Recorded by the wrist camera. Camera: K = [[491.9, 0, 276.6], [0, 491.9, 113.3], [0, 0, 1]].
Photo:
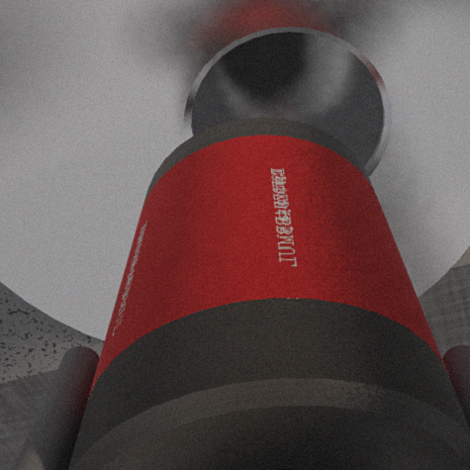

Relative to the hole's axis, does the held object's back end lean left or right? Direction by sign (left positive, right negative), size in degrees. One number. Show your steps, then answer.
Leading end at (261, 213)
50 mm back along its center line: (271, 398)
If it were straight, that would be at (260, 391)
The difference has a component of 10.0 px right
At about 5.82 px/mm, that's 10.0 / 5.82 = 1.7 mm
Its back end leans asin(1.7 / 50) = 2° that way, so its leading end points left
Answer: -2
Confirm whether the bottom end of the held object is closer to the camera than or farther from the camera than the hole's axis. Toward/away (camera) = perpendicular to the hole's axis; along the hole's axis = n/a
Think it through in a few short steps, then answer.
Leading end at (261, 213), hole at (288, 128)
Gap along the axis ≈ 33.0 mm
Pushed straight in, it lands at (261, 151)
Its miss has a component of 21.9 px farther from the camera
Scale that way ≈ 2.76 px/mm
Offset = 21.9 / 2.76 = 7.9 mm
Answer: farther
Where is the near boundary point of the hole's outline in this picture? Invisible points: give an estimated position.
(285, 33)
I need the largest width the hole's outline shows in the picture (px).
195
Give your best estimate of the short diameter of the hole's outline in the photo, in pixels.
174
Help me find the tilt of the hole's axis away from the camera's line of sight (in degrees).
27
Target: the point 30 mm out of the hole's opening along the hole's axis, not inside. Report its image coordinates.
(294, 180)
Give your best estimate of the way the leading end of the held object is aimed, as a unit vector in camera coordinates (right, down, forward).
[-0.06, -0.46, 0.89]
